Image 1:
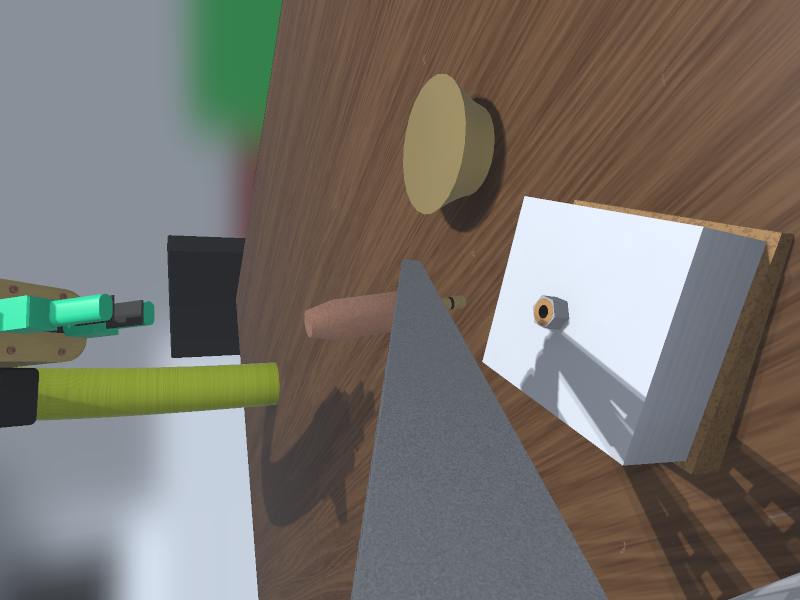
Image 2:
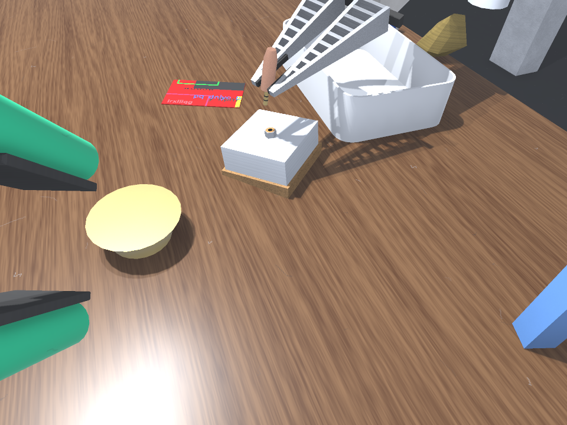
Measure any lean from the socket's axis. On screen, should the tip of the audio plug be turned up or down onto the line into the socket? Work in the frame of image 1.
down

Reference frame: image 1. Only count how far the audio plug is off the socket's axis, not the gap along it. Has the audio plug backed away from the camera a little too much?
Yes

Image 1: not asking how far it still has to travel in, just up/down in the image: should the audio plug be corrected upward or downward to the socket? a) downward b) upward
a

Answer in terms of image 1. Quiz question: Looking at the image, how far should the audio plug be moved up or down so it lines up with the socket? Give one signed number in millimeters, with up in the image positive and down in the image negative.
-0.7 mm
